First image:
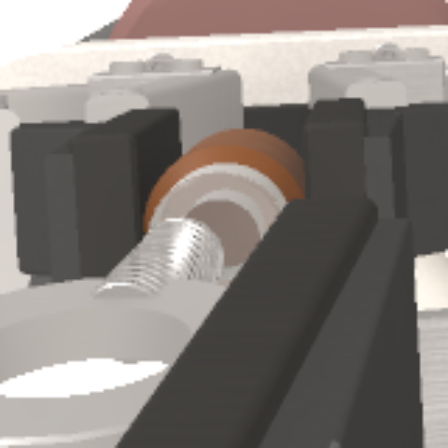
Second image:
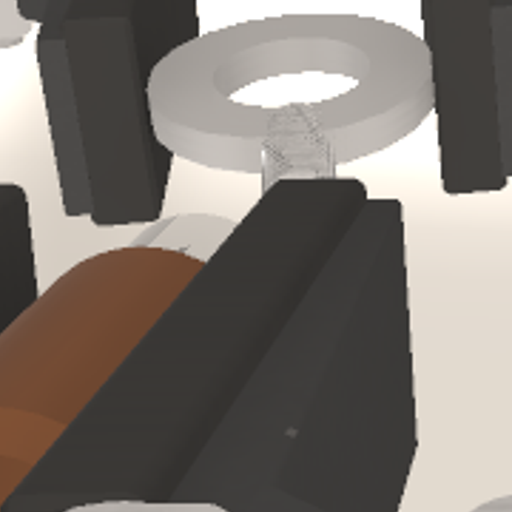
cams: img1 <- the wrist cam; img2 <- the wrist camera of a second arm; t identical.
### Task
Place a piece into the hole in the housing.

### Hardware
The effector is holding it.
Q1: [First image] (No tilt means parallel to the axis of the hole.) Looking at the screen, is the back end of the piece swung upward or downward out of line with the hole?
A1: downward

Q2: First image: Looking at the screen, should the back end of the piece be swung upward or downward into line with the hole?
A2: upward

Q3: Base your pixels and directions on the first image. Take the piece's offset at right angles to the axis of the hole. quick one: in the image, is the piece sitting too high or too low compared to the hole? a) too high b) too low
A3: a

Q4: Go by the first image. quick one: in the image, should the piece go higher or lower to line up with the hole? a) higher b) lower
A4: b

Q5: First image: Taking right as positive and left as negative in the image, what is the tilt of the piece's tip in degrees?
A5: 12.8°

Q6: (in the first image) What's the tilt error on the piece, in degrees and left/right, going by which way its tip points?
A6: 12.8° right
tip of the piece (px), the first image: (185, 254)
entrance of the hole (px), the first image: (218, 240)
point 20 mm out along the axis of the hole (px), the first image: (199, 273)
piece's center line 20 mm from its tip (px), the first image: (84, 371)
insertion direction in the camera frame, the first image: [-0.18, -0.06, 0.98]
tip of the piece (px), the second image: (300, 204)
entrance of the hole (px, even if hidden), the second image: (204, 295)
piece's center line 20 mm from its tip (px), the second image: (294, 93)
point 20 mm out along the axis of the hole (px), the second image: (278, 204)
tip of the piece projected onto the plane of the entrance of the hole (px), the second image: (203, 329)
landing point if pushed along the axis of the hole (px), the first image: (213, 212)

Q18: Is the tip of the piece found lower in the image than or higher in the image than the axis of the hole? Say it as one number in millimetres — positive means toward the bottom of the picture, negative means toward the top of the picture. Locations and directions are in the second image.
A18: 2.4
